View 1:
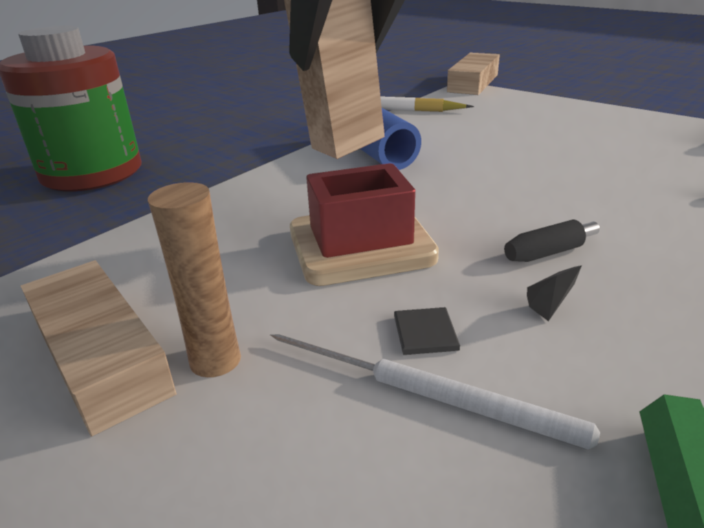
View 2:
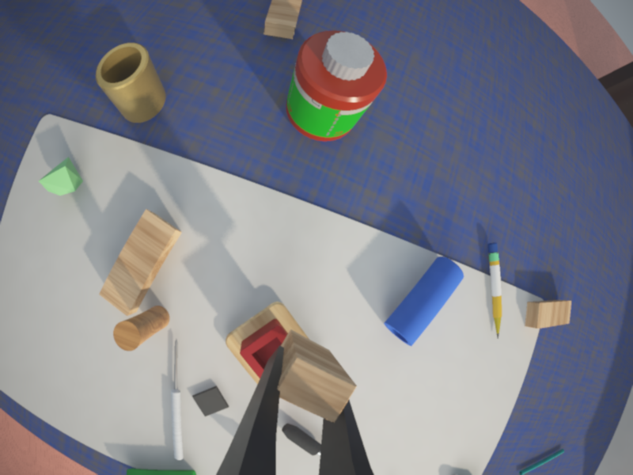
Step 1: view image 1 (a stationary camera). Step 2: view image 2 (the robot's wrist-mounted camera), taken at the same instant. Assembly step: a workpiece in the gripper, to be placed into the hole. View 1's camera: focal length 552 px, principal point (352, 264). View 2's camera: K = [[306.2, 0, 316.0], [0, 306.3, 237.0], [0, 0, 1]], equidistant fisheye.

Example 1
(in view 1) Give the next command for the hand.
Tilt the workpiece's rear end 6° right and 3° to the far side, pivoting on its leading end. Roll it 25° clockwise, as seen from its rear end. Move the workpiece 3.8 mm right and 16.1 mm to the near side. Then push it straight in.
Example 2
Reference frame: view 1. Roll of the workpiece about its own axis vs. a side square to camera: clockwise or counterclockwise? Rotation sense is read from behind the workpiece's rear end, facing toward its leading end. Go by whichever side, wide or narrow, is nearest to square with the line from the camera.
Counterclockwise
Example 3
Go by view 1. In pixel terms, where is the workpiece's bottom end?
(348, 143)
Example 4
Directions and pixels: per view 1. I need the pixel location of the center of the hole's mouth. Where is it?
(359, 181)
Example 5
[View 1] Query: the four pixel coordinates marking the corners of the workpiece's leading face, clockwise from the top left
(313, 149), (358, 129), (383, 137), (337, 159)
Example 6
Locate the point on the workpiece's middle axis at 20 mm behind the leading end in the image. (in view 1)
(341, 95)
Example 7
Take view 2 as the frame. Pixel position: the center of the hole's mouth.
(277, 362)
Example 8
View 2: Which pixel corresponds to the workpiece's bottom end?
(302, 352)
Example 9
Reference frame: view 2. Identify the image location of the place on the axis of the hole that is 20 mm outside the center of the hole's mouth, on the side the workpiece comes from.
(280, 374)
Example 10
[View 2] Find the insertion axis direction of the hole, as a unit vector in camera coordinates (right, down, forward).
[-0.20, 0.08, 0.98]
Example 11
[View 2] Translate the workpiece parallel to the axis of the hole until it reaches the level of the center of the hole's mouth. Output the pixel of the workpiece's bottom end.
(300, 347)
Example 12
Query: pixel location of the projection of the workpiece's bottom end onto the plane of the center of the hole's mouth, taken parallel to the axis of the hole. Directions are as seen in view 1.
(349, 166)
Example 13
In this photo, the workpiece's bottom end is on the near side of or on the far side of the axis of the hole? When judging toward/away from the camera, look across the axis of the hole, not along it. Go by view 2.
Near side
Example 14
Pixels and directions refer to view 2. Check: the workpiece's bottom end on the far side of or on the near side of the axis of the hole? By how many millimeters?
Near side, 4.3 mm
